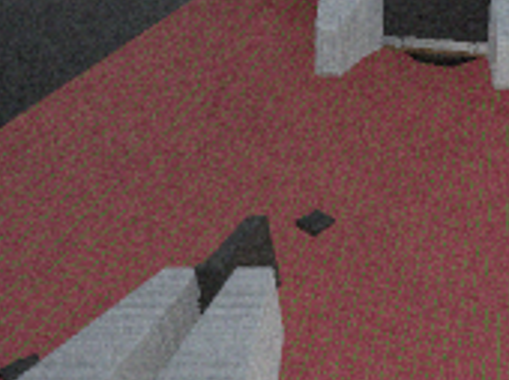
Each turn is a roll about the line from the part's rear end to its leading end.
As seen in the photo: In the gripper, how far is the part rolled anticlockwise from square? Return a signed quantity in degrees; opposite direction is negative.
3.2
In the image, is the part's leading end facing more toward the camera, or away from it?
away
